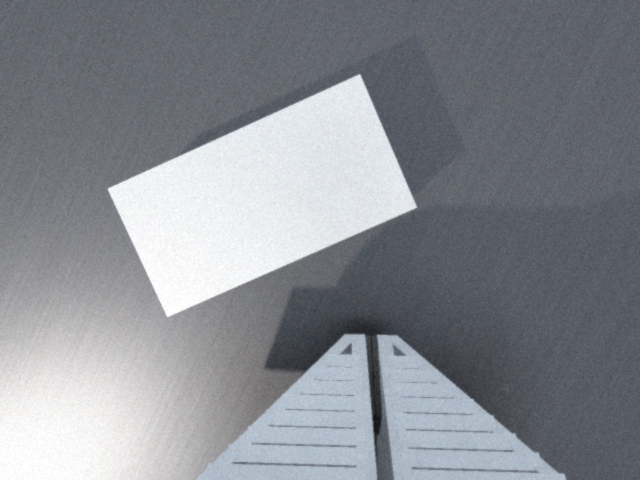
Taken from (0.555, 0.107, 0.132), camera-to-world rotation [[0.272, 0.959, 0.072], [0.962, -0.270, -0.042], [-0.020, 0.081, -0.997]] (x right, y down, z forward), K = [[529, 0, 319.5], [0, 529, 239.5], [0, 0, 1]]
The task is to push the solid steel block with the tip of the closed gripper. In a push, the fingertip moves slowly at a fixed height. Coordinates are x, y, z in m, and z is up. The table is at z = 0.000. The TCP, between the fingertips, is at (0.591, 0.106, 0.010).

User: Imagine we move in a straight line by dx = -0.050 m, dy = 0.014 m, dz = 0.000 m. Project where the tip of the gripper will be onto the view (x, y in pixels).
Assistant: (373, 124)

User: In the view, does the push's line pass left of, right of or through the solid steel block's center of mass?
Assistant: Right of it

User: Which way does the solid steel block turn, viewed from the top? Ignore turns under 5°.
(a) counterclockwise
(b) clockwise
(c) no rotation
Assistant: a
